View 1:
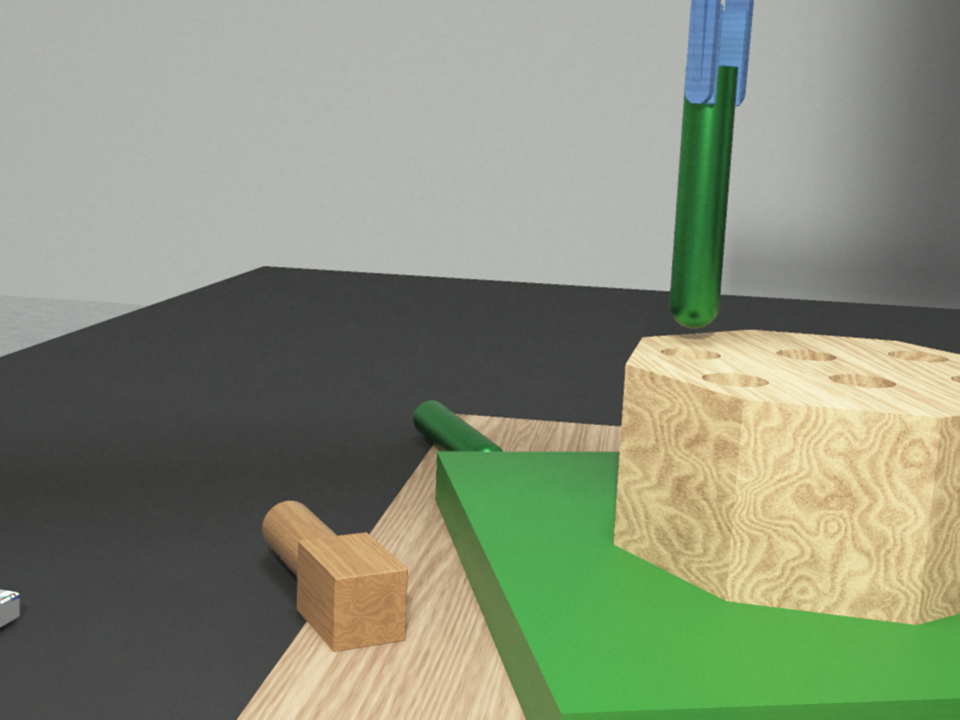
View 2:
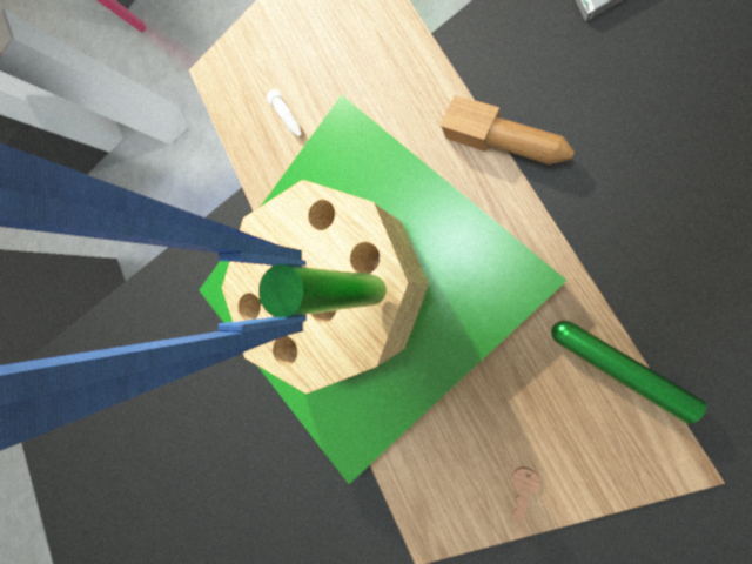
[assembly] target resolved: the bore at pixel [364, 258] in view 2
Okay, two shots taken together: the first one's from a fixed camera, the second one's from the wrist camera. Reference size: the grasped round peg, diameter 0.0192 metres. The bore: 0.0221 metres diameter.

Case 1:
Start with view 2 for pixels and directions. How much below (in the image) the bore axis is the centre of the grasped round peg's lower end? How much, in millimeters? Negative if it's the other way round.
19.5

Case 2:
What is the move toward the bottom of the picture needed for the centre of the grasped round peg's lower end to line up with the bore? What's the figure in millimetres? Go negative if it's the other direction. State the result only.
-19.5

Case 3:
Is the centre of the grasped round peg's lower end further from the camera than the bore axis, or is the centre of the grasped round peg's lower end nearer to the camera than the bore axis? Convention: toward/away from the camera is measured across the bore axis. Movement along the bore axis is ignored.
nearer

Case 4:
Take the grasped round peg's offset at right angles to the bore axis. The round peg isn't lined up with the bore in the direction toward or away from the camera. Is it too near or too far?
Too near
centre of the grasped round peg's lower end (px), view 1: (692, 327)
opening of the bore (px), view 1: (690, 353)
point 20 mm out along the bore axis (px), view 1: (694, 299)
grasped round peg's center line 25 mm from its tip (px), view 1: (697, 263)
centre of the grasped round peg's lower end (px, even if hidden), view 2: (376, 289)
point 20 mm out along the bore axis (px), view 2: (351, 255)
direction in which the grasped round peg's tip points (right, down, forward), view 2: [0.35, 0.02, 0.94]
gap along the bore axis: 6.0 mm
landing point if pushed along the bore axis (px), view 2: (379, 289)
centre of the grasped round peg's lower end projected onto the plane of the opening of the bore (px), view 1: (691, 343)
